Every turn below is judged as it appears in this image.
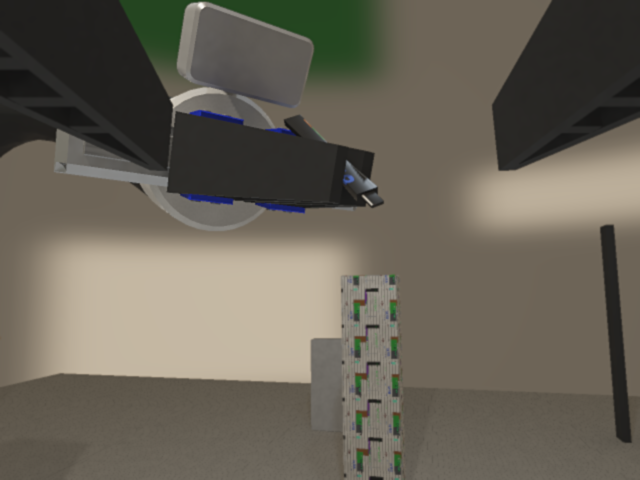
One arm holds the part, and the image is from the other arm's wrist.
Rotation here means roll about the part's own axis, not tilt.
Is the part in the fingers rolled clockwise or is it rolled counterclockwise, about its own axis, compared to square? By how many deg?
29° counterclockwise
